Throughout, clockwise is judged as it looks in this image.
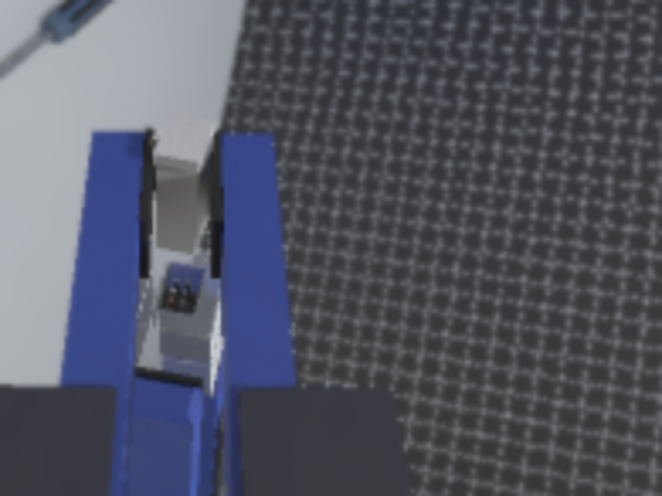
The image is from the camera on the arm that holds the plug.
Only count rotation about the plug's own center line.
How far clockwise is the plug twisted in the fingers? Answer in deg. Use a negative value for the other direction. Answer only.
15
